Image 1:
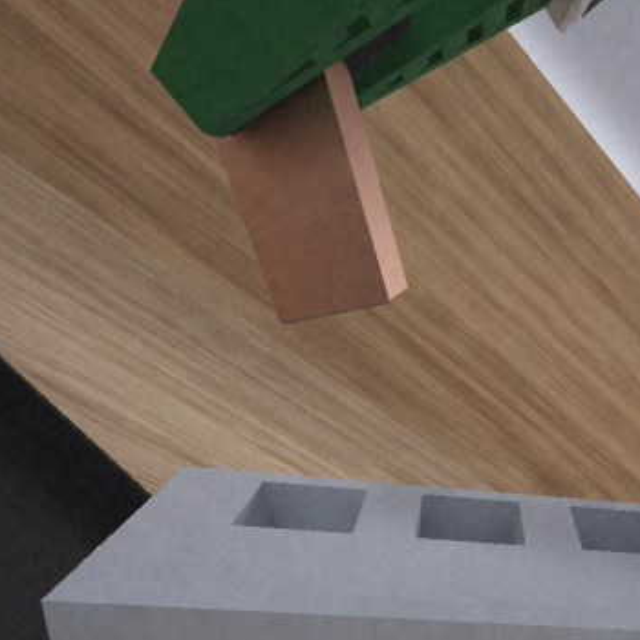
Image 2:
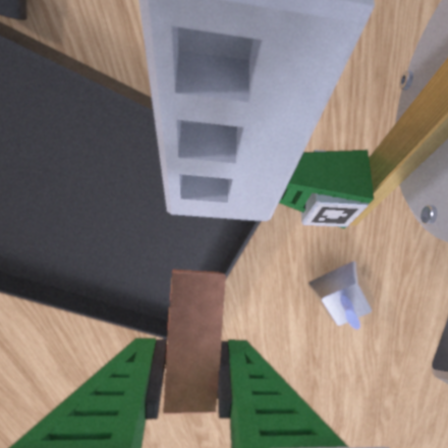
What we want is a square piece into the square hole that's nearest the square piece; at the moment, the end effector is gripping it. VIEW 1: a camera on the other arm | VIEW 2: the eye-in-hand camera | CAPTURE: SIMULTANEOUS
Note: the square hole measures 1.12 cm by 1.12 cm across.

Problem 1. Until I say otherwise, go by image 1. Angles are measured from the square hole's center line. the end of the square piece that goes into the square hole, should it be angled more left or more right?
left
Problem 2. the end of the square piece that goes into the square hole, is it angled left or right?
right
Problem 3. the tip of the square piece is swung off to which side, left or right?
right
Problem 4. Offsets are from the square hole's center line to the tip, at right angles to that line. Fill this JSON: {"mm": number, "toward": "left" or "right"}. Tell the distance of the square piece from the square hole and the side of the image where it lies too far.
{"mm": 4, "toward": "right"}
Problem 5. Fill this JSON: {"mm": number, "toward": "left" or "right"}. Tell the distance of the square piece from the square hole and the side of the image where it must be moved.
{"mm": 4, "toward": "left"}
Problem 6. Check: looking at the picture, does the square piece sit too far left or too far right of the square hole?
Too far right
